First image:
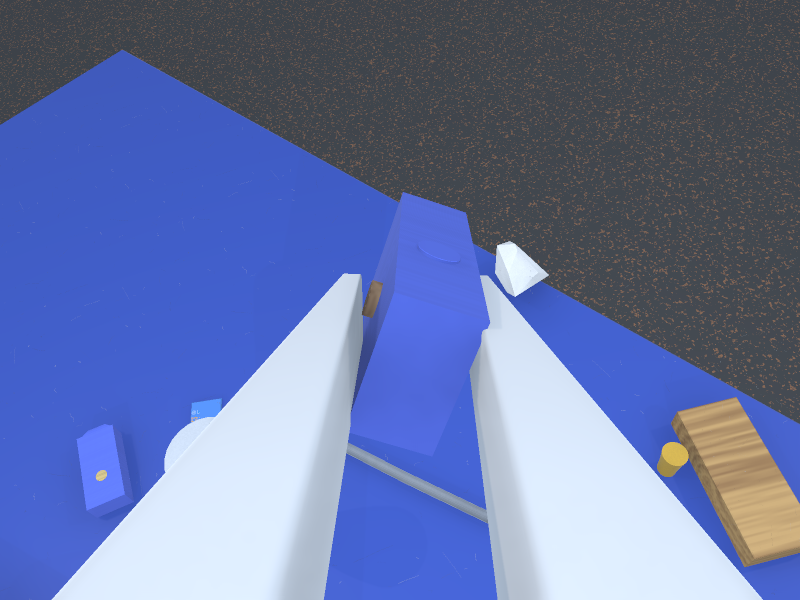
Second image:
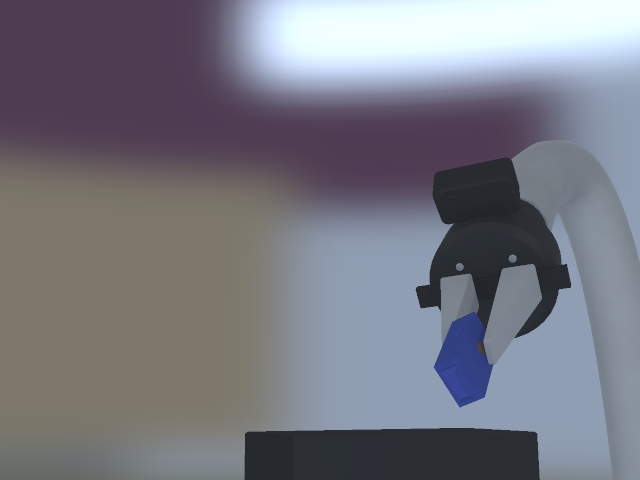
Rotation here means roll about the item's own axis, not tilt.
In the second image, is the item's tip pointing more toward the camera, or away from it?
toward
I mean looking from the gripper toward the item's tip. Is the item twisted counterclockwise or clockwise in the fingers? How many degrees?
18 degrees clockwise
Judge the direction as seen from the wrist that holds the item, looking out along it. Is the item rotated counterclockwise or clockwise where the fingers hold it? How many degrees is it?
18 degrees clockwise
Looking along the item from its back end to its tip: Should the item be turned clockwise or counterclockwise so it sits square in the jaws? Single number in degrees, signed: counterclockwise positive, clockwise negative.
18
